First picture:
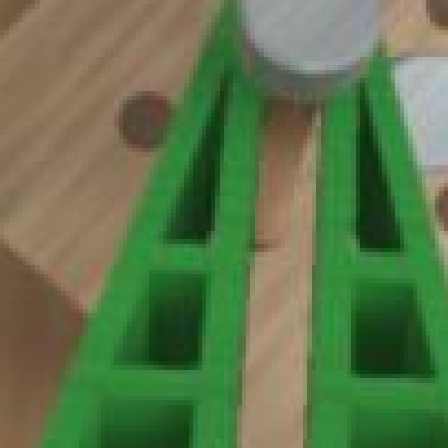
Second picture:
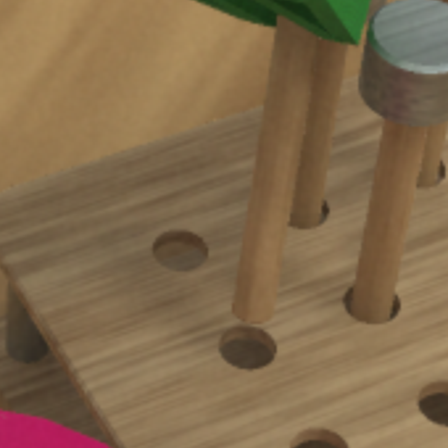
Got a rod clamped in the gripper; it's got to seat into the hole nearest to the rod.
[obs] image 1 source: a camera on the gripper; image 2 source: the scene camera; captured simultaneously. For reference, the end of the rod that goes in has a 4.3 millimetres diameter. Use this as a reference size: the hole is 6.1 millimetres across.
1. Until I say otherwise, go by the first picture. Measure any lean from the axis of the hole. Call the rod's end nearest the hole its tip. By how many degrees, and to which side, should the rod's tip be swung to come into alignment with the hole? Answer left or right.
3 degrees, left
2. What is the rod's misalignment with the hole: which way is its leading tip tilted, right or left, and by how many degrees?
Right, 3 degrees
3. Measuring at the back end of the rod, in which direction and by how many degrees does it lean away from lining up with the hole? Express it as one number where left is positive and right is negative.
+3°
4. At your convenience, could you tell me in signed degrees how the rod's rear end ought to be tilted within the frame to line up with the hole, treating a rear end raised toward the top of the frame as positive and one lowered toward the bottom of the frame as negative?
-18°
